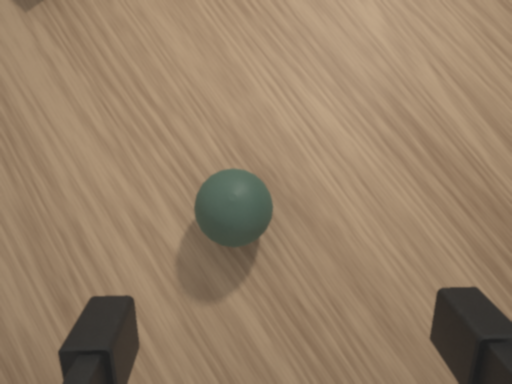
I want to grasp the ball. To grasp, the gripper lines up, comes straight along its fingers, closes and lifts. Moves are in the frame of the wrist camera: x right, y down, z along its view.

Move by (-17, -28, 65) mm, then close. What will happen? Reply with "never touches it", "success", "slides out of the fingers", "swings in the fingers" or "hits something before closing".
success
